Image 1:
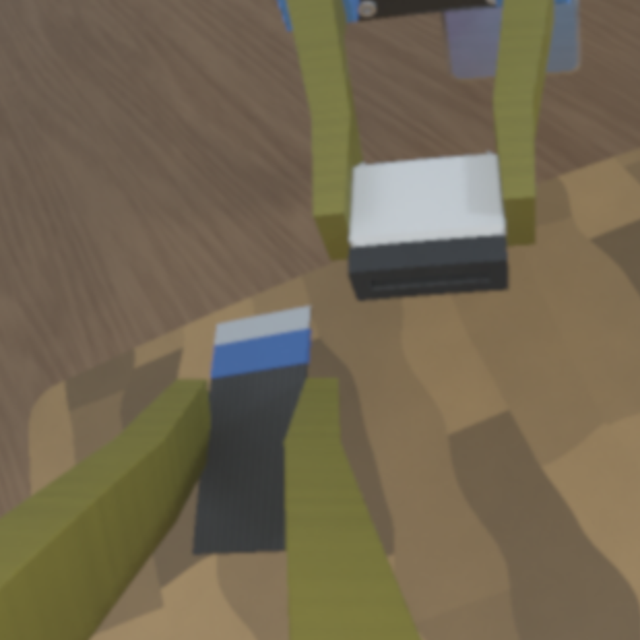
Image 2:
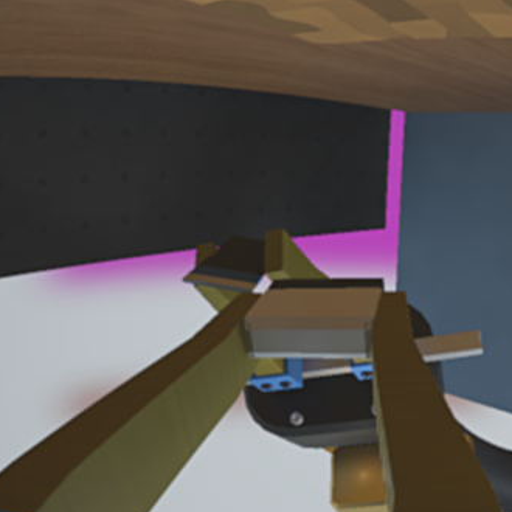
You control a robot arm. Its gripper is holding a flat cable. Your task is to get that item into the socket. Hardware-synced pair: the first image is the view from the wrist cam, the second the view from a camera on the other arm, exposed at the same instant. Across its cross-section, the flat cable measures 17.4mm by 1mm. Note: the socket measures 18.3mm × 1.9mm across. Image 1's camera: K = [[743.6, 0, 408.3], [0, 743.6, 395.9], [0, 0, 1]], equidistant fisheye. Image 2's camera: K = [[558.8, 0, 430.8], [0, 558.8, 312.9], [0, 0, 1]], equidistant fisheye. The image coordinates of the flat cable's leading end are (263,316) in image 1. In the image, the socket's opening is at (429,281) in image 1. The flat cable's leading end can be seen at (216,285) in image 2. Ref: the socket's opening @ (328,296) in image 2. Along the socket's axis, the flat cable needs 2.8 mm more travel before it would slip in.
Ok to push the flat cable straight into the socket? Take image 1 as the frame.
Not yet. Twist the flat cable 11 degrees clockwise, as seen from its rear end. Shift the flat cable 2.62 cm to the right and 0.83 cm toward the viewer. Then push it straight in.

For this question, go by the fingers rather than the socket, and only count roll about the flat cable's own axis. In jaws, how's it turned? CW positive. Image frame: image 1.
-19°

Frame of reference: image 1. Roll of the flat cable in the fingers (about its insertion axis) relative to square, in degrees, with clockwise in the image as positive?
-19°
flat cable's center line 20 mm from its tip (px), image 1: (252,431)
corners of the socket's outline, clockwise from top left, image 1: (370,282), (488,273), (488,280), (373,289)
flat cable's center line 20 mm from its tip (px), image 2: (241,259)
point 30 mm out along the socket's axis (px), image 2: (347,258)
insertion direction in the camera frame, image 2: [0.01, 0.37, -0.93]
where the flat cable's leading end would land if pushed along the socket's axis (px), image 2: (211,289)
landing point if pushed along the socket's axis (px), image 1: (265,302)
